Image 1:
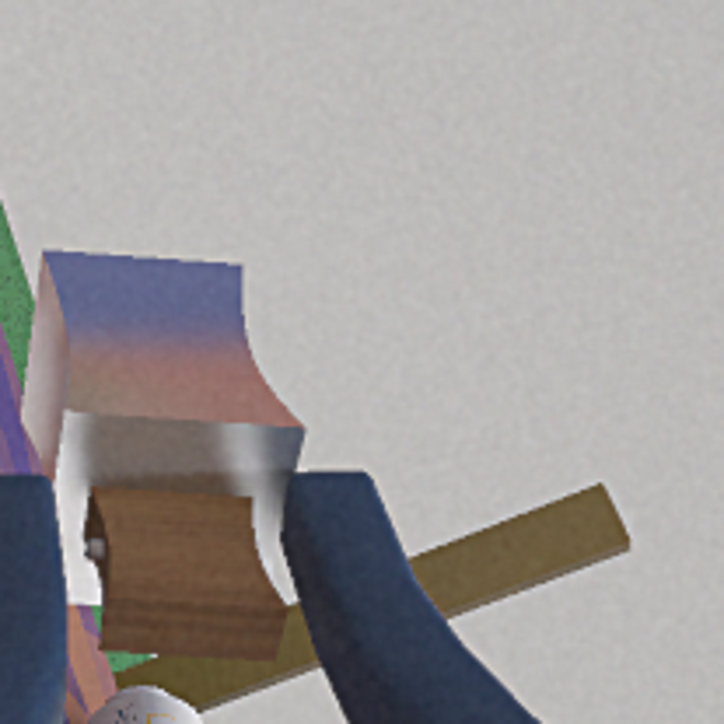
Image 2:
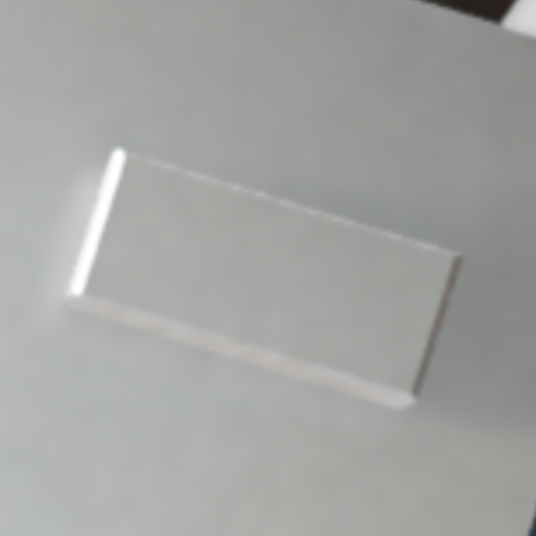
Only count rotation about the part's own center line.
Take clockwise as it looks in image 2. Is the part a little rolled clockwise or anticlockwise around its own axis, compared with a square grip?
anticlockwise
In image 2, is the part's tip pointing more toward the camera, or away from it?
toward
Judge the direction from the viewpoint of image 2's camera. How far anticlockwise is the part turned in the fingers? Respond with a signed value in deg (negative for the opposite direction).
5
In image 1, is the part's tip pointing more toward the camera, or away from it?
away
